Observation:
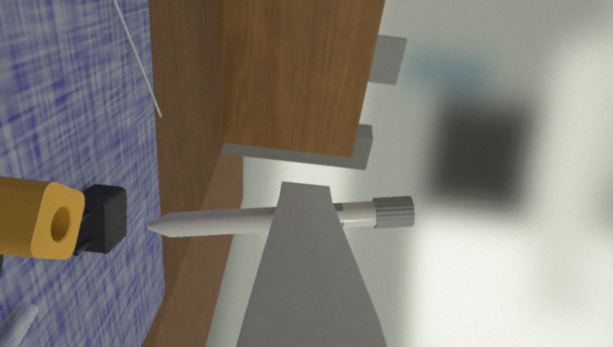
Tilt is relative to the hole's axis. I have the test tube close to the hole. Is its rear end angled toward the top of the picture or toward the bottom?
Top

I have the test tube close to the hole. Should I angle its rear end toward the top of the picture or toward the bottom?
Bottom

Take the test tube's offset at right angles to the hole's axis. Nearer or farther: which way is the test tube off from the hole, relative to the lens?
Nearer

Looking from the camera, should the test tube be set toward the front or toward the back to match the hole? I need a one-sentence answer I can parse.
It should be set toward the back.

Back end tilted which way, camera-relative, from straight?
Toward the camera.

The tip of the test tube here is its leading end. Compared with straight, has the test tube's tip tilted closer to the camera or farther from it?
Farther from the camera.

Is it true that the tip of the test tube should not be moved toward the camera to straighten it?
No

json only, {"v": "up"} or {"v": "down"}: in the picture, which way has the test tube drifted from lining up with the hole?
{"v": "up"}
